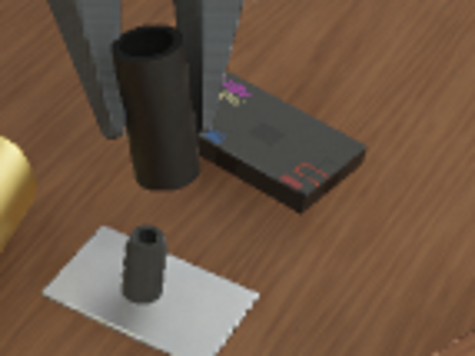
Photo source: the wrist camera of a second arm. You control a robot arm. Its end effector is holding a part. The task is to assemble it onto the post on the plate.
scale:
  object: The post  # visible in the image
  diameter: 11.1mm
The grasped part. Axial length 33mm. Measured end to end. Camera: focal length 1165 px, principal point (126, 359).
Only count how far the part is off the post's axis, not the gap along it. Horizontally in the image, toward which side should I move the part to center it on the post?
The left.

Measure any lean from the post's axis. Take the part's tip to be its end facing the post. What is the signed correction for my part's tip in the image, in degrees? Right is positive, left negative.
-13°

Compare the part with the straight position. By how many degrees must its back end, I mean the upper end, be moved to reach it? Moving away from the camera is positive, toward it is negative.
-3°

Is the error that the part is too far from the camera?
No
